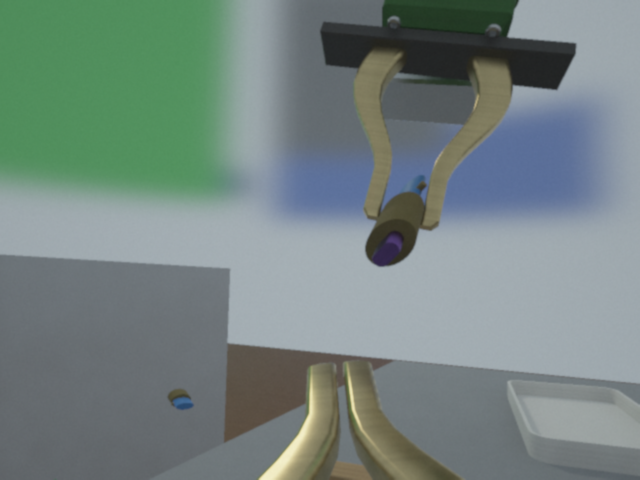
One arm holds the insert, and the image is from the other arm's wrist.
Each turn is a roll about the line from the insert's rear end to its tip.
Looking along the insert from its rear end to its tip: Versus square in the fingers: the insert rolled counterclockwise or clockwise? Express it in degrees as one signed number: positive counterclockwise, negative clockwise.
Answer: 30
